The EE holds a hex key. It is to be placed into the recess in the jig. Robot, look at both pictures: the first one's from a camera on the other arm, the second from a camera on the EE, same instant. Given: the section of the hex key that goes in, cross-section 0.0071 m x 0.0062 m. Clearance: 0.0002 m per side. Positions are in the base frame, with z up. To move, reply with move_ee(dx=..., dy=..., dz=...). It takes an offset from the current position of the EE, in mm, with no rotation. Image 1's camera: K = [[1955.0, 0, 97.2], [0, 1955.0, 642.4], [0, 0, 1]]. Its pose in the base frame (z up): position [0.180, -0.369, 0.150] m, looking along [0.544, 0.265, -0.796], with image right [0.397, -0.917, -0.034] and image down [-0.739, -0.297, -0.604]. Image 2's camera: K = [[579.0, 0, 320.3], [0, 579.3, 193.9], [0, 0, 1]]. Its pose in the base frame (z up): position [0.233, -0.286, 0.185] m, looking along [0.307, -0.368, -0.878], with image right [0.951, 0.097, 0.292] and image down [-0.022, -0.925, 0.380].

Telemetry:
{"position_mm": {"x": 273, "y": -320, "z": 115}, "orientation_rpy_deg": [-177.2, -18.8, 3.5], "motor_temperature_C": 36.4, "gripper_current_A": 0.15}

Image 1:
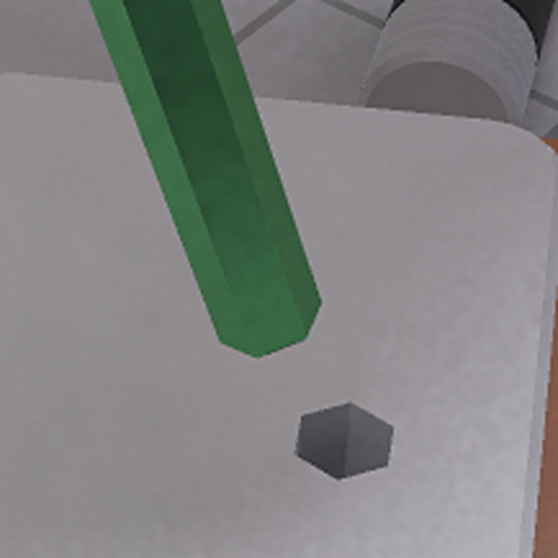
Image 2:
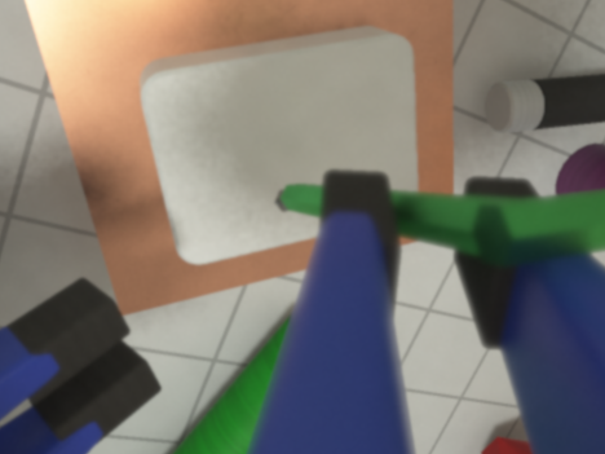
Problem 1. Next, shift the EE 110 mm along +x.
move_ee(dx=110, dy=0, dz=0)

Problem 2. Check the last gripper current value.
0.15 A
